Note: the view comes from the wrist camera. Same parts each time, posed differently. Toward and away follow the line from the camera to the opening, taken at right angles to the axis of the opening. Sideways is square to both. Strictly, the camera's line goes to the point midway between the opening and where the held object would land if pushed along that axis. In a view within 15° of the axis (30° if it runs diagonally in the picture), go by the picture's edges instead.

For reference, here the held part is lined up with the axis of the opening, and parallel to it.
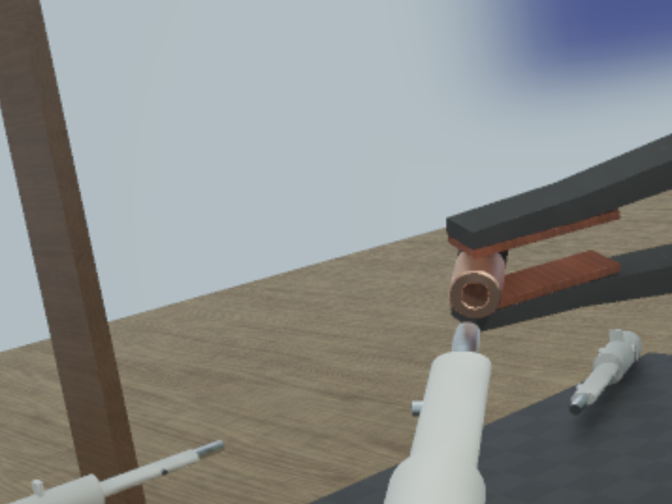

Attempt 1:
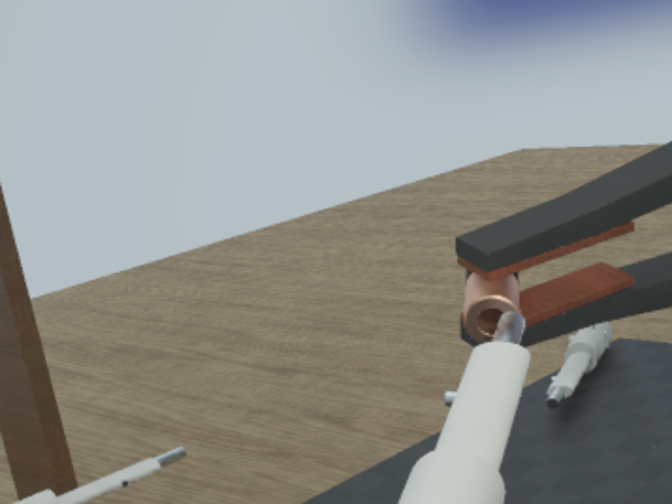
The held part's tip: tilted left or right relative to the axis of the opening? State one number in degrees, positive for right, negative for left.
10
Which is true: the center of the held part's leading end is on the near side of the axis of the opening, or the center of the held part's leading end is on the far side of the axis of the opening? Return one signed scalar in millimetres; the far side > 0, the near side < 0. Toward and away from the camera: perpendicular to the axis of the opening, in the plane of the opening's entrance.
-2
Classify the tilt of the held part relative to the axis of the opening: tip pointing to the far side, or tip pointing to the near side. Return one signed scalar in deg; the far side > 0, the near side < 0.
0
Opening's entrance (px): [492, 321]
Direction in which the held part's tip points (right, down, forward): [0.09, -0.38, 0.92]
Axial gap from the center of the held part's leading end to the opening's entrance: 3 mm

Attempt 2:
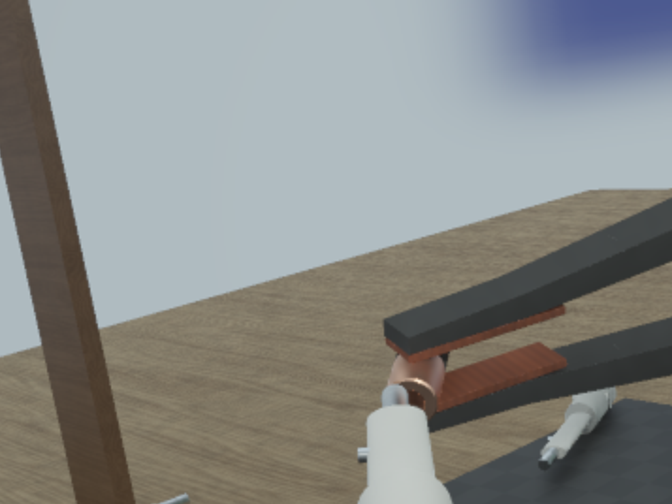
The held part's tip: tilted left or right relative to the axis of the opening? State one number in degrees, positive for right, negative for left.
-7
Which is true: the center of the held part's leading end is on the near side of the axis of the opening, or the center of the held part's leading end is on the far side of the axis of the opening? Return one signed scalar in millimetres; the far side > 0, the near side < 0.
-4
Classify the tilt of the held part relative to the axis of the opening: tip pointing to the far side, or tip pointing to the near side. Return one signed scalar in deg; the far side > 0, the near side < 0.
12
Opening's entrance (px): [410, 403]
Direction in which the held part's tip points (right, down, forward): [-0.19, -0.18, 0.97]
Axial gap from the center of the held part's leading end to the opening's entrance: 6 mm

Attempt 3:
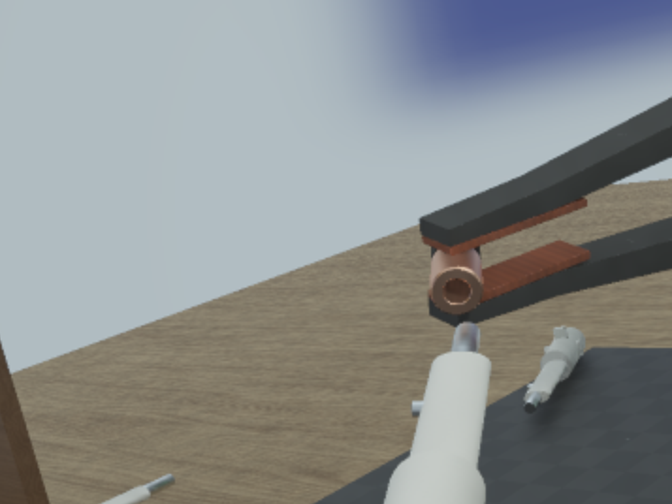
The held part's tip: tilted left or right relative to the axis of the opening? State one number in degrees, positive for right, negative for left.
6
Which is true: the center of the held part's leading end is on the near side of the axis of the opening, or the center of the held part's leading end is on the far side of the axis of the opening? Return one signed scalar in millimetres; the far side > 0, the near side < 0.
0
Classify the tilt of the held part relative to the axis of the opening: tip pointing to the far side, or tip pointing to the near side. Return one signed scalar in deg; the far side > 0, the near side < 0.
-1
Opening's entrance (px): [456, 291]
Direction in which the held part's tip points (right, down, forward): [-0.01, -0.35, 0.94]
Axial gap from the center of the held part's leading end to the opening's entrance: 21 mm

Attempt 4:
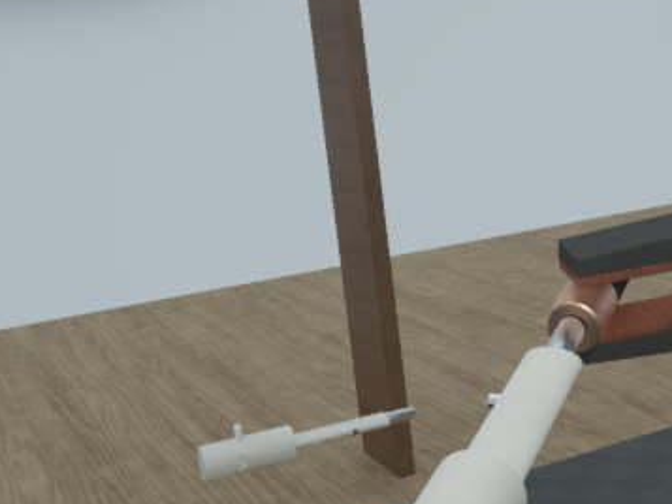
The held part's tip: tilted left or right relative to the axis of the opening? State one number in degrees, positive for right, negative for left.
0
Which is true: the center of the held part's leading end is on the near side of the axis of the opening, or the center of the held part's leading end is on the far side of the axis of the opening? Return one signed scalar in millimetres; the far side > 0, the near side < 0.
-1
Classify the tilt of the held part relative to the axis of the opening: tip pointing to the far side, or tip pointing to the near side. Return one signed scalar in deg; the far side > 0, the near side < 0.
0
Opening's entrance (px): [573, 328]
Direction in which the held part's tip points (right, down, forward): [0.24, -0.36, 0.90]
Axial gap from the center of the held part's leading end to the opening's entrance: 2 mm
